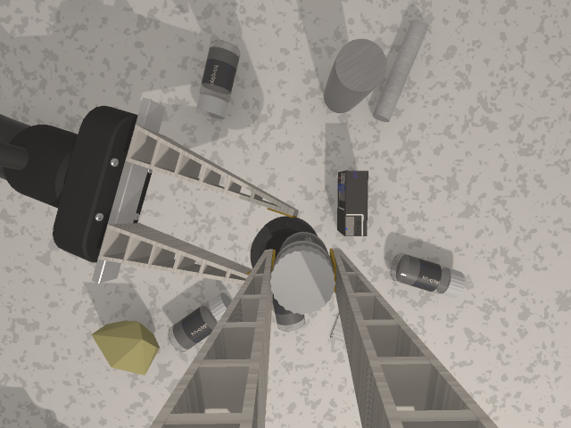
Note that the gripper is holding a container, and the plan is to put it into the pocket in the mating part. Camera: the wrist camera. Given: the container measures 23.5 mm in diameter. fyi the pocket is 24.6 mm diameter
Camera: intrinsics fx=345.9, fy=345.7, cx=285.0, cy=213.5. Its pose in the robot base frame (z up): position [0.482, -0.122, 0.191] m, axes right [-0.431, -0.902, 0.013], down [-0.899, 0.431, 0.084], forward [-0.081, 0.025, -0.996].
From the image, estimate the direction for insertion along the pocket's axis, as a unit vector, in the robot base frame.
[-0.03, -0.03, -1.00]
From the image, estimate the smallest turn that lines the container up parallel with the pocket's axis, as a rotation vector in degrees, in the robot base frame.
[2, -1, 0]
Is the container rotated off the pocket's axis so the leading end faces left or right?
Right
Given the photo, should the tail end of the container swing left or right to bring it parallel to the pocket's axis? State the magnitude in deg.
2 degrees right
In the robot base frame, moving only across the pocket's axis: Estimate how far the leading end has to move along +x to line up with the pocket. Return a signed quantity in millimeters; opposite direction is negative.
2.1
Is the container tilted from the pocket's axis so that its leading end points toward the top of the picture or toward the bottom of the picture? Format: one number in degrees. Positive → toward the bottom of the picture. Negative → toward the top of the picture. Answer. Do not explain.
1
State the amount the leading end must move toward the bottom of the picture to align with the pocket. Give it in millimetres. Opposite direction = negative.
1.7
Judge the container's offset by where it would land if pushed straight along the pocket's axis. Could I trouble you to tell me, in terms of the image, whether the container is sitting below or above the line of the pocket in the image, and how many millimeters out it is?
Above, 1.7 mm
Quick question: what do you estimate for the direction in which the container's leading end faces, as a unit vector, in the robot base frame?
[-0.05, -0.05, -1.00]
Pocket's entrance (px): [286, 255]
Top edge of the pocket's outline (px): [286, 232]
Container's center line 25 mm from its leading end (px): [303, 265]
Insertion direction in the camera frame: [0.02, -0.07, 1.00]
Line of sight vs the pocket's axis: 11 degrees
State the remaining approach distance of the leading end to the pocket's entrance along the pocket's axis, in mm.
Hard to tell from nearly end-on: about 2 to 21 mm. A look from the side would help.
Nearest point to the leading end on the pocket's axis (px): [286, 258]
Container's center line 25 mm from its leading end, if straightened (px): [305, 266]
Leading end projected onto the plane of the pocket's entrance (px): [303, 252]
